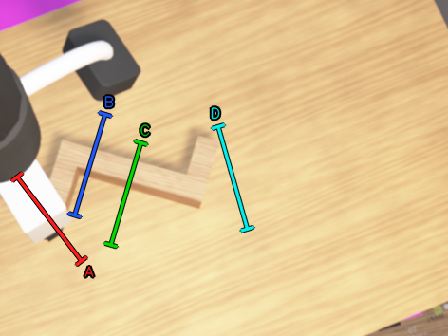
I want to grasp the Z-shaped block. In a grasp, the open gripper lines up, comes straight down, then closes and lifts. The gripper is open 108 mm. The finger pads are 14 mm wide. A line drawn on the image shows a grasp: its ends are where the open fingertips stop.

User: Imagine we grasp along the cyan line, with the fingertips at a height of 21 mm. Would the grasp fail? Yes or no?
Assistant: Yes
